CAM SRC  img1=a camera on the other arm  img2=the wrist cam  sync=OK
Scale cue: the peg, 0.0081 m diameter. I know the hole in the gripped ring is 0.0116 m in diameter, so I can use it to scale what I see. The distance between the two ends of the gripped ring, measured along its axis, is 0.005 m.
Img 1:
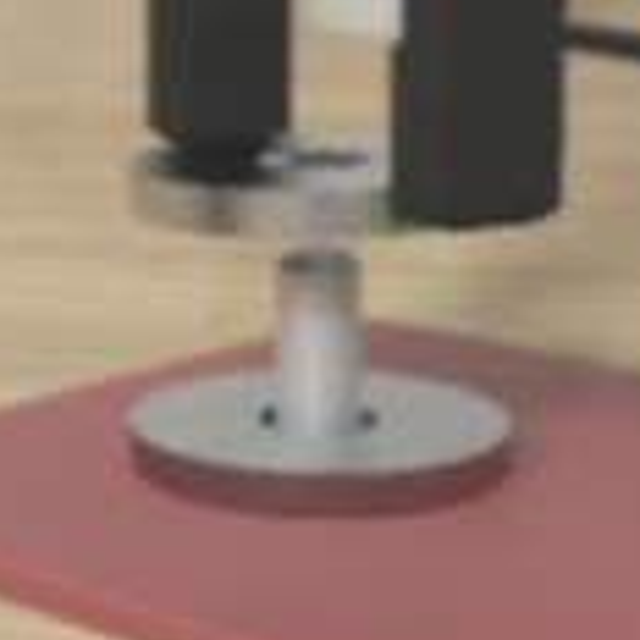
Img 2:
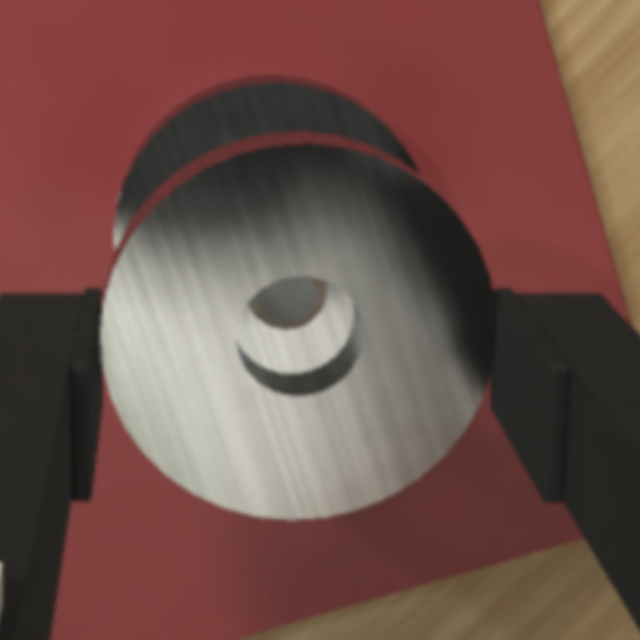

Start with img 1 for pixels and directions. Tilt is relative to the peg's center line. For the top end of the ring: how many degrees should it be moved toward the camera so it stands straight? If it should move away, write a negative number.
+2°
